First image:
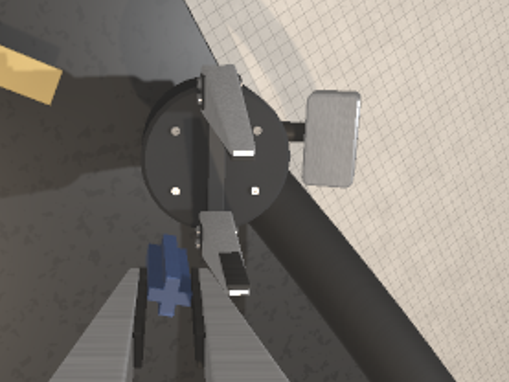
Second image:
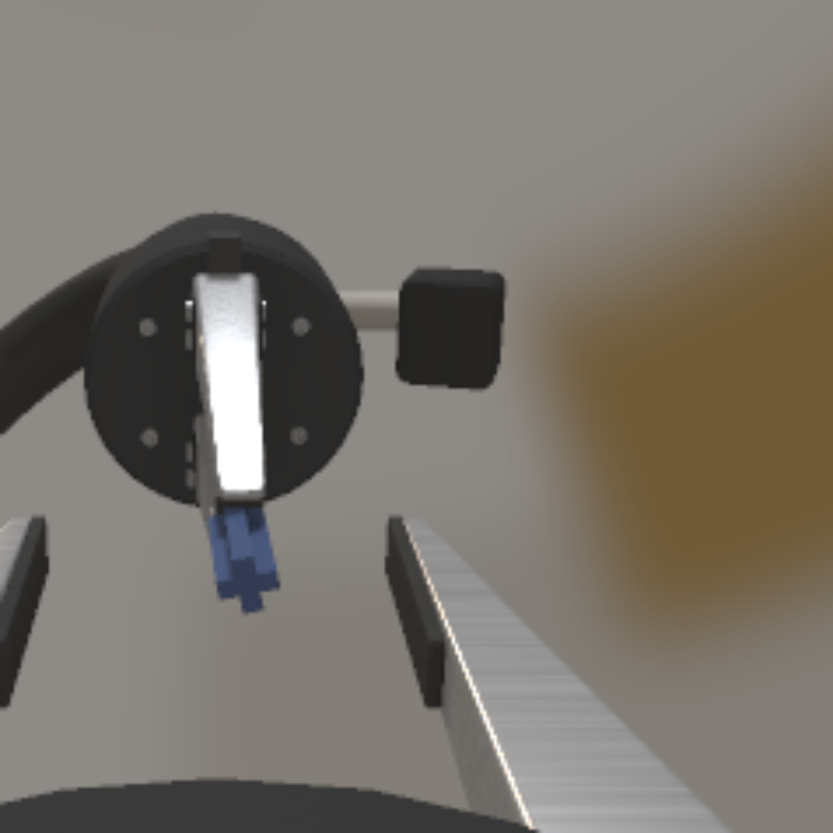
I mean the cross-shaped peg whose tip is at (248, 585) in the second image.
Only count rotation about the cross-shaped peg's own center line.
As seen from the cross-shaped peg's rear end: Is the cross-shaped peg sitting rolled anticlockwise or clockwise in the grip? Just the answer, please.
clockwise

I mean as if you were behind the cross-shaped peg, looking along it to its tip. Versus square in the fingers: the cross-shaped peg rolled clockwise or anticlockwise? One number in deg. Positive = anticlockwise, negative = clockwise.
-11

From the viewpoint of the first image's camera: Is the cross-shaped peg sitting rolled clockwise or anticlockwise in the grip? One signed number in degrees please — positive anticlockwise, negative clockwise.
-11
